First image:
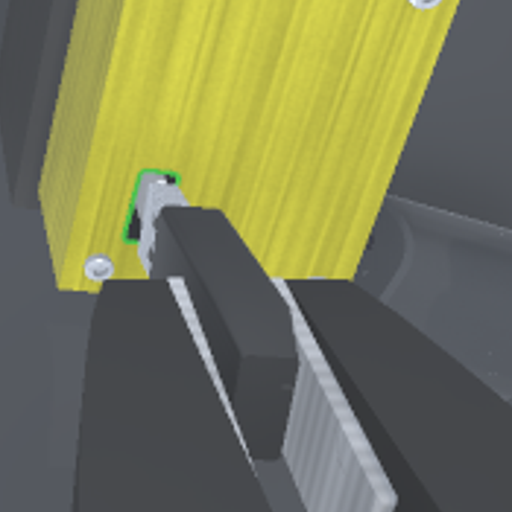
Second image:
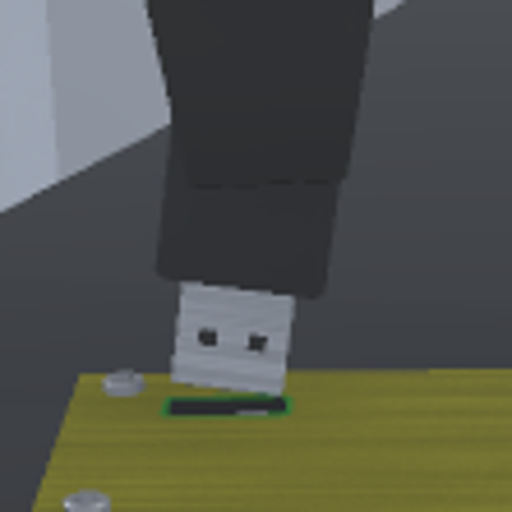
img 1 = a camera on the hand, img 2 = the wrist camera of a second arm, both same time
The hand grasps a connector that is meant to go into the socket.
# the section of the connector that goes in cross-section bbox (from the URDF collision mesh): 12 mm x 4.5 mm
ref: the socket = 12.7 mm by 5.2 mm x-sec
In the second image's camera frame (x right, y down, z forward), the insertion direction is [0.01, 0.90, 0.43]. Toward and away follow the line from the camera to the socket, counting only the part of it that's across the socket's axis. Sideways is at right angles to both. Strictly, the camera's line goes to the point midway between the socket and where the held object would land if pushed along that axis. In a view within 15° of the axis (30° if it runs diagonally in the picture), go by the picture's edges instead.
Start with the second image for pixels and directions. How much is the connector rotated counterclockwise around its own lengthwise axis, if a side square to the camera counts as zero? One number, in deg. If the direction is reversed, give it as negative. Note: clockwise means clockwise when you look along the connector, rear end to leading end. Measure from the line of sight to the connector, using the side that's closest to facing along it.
1
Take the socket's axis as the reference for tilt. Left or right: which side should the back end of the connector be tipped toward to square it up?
Left
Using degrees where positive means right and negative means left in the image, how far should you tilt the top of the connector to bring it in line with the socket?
-9°
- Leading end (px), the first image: [157, 219]
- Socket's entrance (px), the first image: [150, 208]
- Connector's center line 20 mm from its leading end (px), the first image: [200, 298]
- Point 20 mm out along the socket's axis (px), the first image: [187, 303]
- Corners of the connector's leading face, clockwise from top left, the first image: [147, 182], [177, 184], [165, 255], [136, 253]
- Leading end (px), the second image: [226, 383]
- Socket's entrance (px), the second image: [227, 406]
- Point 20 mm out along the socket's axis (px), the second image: [219, 228]
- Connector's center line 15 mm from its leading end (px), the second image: [243, 250]
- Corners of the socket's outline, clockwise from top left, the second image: [170, 398], [286, 397], [284, 414], [166, 415]
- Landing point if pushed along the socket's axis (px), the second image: [228, 407]
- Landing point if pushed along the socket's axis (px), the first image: [152, 207]
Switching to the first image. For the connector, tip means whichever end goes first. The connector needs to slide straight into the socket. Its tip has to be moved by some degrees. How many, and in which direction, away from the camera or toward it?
8 degrees, toward the camera.
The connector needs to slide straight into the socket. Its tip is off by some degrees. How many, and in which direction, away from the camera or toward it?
8 degrees, away from the camera.
